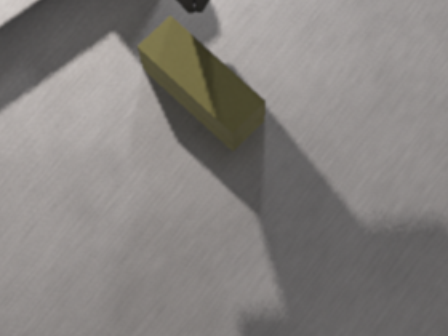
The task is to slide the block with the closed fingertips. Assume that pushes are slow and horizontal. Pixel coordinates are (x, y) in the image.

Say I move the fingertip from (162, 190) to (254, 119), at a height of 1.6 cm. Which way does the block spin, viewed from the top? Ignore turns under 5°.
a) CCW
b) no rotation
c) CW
a
